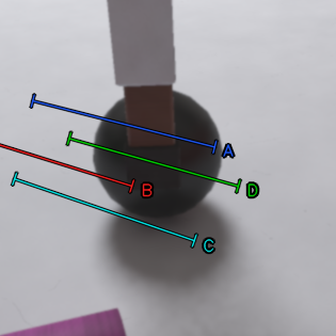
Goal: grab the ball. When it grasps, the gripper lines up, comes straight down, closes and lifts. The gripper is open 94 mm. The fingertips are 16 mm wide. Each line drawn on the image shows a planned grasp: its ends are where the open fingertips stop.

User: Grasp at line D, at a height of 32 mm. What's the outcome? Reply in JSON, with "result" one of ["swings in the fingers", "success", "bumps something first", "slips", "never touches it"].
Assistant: {"result": "success"}
